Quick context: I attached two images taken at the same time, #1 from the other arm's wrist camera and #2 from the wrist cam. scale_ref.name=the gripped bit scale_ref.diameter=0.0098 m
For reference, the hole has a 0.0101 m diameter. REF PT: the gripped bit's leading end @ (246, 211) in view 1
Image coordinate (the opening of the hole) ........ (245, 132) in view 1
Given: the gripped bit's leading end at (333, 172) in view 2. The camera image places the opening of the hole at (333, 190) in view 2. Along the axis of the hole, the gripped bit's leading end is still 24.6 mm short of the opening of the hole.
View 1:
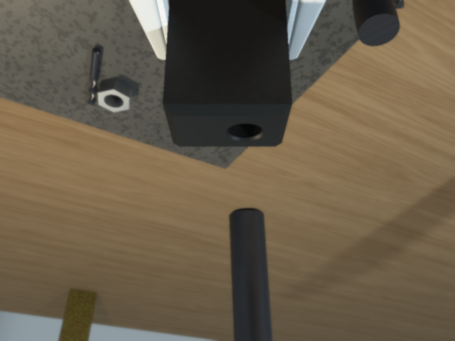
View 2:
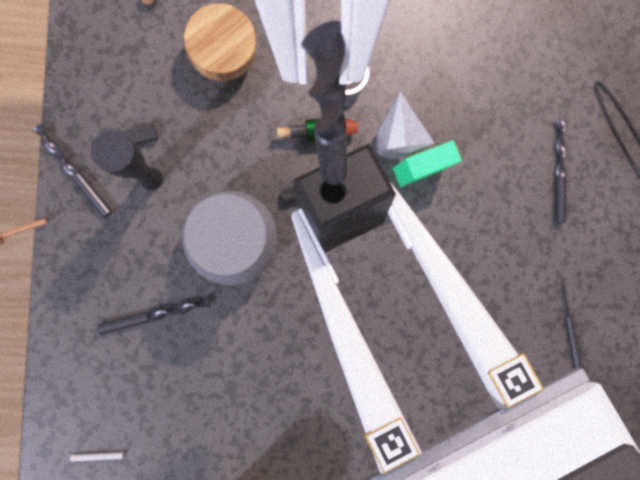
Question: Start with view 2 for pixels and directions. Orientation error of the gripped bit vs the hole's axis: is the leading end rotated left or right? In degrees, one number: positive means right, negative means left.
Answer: 2

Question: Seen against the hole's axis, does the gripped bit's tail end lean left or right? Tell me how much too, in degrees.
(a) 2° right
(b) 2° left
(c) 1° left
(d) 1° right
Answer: b

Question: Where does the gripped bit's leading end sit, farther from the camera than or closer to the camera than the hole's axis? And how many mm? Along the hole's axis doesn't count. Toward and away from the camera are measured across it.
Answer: 0.0 mm

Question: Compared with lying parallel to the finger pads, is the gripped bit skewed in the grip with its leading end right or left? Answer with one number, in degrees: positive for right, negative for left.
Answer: 2

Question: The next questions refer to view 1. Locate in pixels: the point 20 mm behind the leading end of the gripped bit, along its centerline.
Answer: (250, 285)

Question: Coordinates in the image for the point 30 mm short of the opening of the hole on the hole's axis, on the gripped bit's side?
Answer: (246, 230)

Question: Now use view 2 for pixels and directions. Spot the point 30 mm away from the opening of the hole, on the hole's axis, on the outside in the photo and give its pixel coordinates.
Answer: (334, 168)

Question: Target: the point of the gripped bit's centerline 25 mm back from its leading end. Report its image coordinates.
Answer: (332, 150)

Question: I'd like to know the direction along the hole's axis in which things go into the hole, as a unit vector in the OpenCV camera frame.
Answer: [0.01, 0.19, 0.98]

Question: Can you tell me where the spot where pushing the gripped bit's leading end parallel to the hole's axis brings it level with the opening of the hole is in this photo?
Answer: (333, 190)

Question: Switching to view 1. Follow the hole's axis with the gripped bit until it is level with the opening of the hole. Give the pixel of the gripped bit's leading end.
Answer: (244, 132)

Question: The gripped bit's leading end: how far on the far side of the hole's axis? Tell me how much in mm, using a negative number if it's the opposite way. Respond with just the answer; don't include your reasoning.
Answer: 0.0
